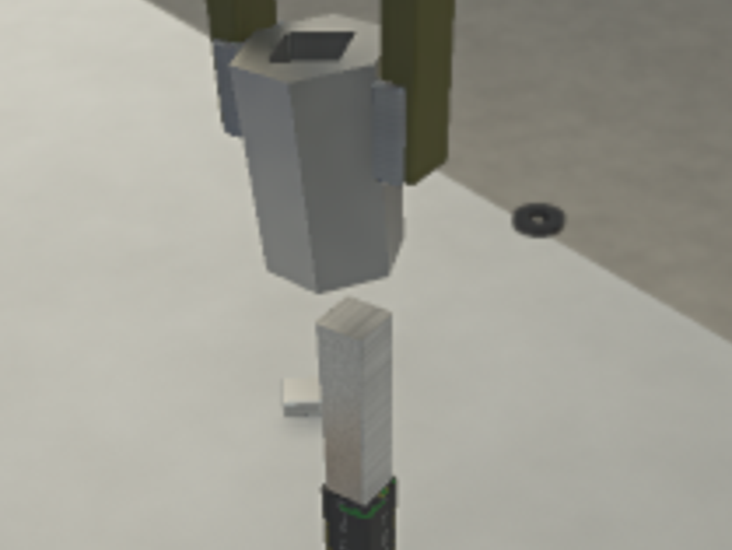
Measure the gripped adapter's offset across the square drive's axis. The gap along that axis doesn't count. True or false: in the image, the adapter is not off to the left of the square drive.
False
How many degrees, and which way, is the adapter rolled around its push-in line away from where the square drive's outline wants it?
22° counterclockwise.
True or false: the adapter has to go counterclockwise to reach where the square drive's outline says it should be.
False.
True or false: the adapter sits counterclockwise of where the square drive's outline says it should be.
True.
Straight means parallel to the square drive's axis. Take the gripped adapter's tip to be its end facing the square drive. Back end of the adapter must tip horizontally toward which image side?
Right
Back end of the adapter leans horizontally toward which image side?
Left
